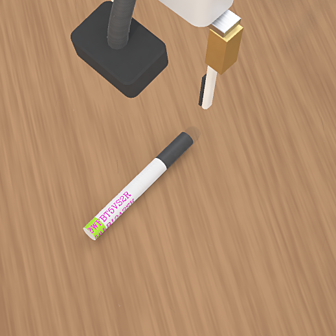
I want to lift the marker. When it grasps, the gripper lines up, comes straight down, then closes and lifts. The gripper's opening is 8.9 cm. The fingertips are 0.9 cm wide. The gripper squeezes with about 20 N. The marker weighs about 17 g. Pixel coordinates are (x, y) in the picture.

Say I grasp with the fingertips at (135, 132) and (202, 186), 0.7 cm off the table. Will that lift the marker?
Yes.
